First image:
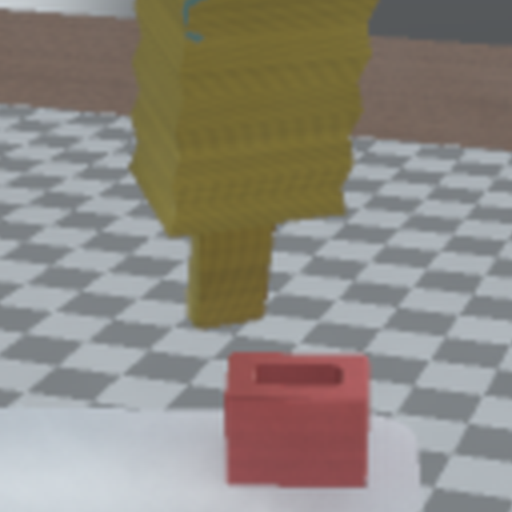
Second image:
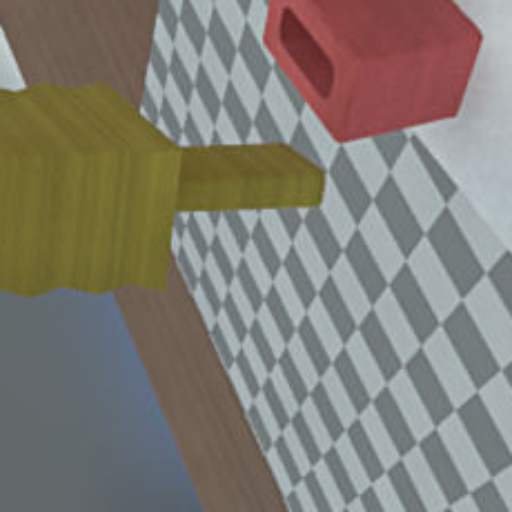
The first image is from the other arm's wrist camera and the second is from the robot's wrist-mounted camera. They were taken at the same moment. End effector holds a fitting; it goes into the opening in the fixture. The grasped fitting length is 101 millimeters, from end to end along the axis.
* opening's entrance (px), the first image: (298, 374)
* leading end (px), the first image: (225, 316)
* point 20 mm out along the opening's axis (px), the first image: (300, 225)
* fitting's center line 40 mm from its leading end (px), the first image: (252, 24)
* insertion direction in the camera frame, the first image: [-0.01, 0.82, 0.58]
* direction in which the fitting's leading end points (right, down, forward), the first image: [-0.11, 0.70, 0.71]
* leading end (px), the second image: (302, 174)
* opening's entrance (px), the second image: (305, 52)
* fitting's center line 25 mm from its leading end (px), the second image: (74, 182)
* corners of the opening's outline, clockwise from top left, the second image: (284, 1), (336, 67), (327, 105), (277, 39)
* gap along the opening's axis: 4 mm
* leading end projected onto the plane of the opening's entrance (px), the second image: (336, 166)
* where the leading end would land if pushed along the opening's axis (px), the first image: (225, 342)
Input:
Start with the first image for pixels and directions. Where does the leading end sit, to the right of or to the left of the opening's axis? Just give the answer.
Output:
left
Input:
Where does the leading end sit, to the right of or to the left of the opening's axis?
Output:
left
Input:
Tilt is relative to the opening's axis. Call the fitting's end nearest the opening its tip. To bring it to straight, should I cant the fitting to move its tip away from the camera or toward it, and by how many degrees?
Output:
Tip toward the camera, 10°
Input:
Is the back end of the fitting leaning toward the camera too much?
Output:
Yes
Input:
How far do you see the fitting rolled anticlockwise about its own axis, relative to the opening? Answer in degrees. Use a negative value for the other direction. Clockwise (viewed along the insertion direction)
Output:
+24
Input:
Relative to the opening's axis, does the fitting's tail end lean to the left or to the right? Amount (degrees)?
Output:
right, 5°
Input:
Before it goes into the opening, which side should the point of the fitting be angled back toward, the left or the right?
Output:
It should be angled back toward the right.
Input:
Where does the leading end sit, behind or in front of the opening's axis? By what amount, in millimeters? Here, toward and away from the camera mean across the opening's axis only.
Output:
behind, 9 mm
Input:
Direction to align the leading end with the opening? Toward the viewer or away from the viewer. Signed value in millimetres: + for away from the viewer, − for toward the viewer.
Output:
-9
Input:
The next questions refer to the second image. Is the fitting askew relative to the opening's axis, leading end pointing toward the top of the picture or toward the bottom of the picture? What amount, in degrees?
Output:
down, 11°
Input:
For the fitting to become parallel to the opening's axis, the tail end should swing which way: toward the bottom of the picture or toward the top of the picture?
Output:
down
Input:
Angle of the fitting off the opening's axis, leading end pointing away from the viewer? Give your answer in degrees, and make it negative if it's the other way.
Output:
+4
